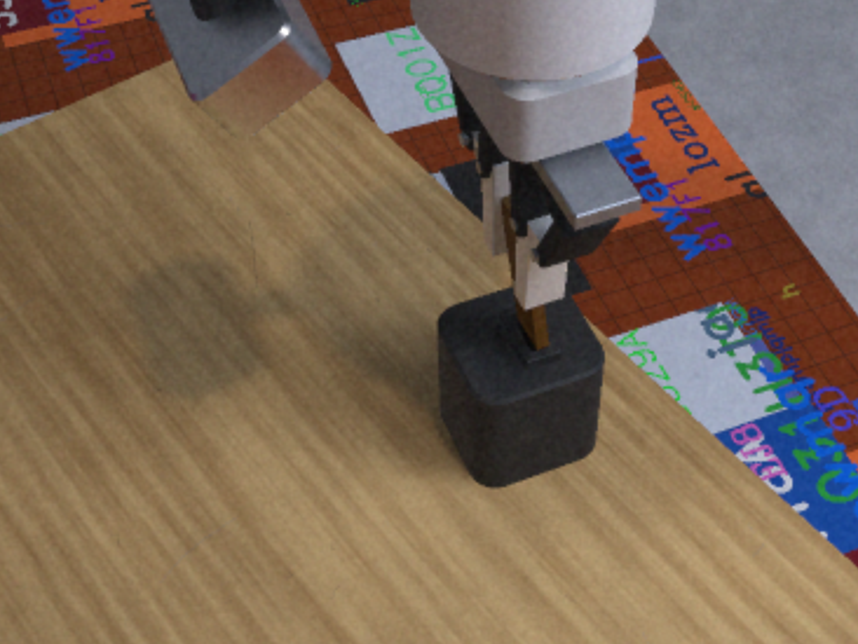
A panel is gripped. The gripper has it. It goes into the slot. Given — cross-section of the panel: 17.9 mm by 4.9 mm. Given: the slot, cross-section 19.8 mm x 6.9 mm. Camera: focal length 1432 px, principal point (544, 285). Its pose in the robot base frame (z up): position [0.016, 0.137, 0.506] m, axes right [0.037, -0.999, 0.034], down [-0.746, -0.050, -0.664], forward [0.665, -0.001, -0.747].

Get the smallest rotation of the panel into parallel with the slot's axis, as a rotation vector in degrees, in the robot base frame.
[7, -1, 0]
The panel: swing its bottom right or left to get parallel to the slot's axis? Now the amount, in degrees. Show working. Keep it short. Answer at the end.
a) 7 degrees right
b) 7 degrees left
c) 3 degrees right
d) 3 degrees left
Bottom at (533, 331)
10 mm back along its center line: (530, 313)
If it were straight, that would be at (534, 314)
The difference has a component of 3.3 px left
At about 2.74 px/mm, that's 3.3 / 2.74 = 1.2 mm
Its top leans asin(1.2 / 10) = 7° that way, so its bottom points right
Final answer: b
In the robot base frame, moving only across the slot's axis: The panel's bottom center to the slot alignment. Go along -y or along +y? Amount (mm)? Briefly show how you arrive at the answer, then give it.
Move right ≈ -1.5 mm, along [0.01, -1.00, 0.00]
Move to the far side ≈ 3.2 mm, along [1.00, 0.01, 0.00]
y: -1.5 × -1.0 + 3.2 × 0.01 = 1.5 mm
Final answer: 1.5 mm +y
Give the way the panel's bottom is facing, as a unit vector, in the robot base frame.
[-0.01, -0.12, -0.99]
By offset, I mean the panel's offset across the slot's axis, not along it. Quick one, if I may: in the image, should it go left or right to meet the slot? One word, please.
left
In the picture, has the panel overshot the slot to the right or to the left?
It has overshot to the right.
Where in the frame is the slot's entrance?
(529, 330)
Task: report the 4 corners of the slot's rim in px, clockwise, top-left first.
(510, 314), (526, 309), (548, 346), (531, 352)
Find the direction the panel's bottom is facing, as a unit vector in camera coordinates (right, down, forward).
[0.09, 0.67, 0.74]
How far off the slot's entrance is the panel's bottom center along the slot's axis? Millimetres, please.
3.4 mm
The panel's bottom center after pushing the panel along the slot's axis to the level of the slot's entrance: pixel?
(533, 337)
